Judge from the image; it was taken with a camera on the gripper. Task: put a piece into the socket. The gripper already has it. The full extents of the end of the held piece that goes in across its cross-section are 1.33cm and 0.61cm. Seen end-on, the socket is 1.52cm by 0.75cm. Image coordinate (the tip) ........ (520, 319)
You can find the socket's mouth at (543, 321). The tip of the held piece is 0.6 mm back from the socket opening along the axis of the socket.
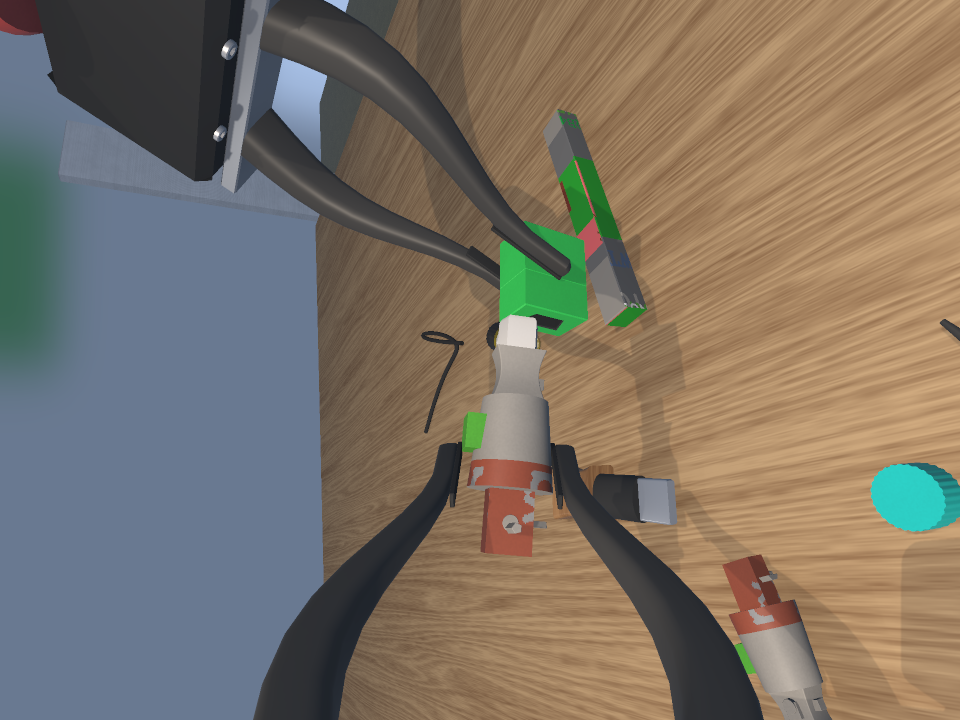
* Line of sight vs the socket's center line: 66°
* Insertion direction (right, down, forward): [0.02, -0.94, 0.34]
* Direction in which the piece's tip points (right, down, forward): [0.08, -0.95, 0.30]
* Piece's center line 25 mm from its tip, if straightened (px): (521, 390)
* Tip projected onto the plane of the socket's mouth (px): (520, 317)
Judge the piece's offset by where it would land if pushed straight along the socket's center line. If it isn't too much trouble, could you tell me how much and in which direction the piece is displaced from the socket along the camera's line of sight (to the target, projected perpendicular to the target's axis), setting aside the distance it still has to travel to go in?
3.7 mm toward the camera
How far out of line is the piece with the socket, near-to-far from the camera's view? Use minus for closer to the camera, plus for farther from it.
-3.7 mm
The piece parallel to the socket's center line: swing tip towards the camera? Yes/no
No
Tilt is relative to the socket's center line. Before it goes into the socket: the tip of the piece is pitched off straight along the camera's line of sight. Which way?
Toward the lens
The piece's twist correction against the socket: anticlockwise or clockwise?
The twist correction is clockwise.
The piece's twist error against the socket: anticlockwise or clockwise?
The twist error is anticlockwise.
